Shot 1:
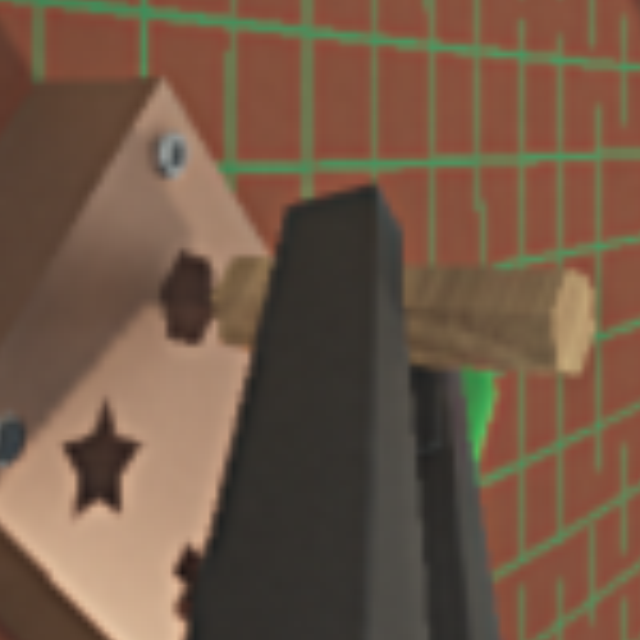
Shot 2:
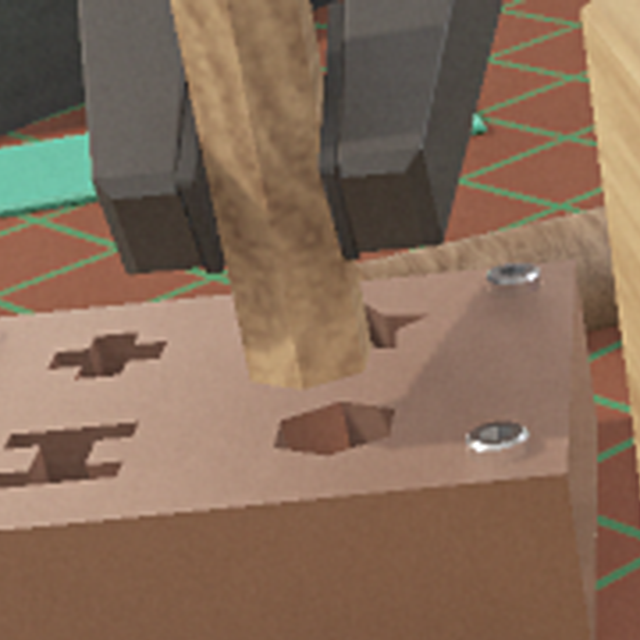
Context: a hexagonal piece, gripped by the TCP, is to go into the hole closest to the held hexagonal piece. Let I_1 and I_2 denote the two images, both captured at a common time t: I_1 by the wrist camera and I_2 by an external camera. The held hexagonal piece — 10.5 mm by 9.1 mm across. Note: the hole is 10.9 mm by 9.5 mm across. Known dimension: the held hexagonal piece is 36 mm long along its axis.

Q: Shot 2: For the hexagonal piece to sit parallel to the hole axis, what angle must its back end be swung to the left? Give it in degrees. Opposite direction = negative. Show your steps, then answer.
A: Leading end at (311, 364)
20 mm back along its center line: (263, 115)
If it were straight, that would be at (261, 116)
The difference has a component of 2.3 px to the right
At about 13.4 px/mm, that's 2.3 / 13.4 = 0.2 mm
Its back end leans asin(0.2 / 20) = 1° that way, so its leading end points to the left
Final answer: +1
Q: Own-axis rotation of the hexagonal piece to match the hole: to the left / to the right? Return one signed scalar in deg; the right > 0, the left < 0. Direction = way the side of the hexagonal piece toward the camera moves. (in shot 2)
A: +1
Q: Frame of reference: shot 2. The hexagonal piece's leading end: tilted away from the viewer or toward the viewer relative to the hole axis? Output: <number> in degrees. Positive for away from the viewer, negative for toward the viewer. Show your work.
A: Leading end at (311, 364)
20 mm back along its center line: (263, 115)
If it were straight, that would be at (261, 116)
The difference has a component of 0.6 px away from the viewer
At about 3.79 px/mm, that's 0.6 / 3.79 = 0.2 mm
Its back end leans asin(0.2 / 20) = 1° that way, so its leading end points toward the viewer
Final answer: -1
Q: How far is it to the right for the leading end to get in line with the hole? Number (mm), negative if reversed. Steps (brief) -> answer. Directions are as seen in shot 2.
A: Leading end at (311, 364), hole at (334, 428)
Gap along the axis ≈ 5.8 mm
Pushed straight in, it lands at (325, 430)
Its miss has a component of 9.9 px to the left
Scale that way ≈ 12.4 px/mm
Offset = 9.9 / 12.4 = 0.8 mm
Final answer: +0.8
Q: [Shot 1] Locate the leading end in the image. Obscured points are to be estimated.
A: (240, 304)
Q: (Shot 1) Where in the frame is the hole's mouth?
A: (190, 298)
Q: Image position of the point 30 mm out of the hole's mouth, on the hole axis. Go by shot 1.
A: (452, 315)
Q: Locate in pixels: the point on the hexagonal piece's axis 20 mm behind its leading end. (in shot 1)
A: (414, 315)
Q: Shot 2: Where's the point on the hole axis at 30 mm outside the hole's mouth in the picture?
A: (260, 57)
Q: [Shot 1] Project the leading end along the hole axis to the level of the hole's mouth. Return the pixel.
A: (194, 300)
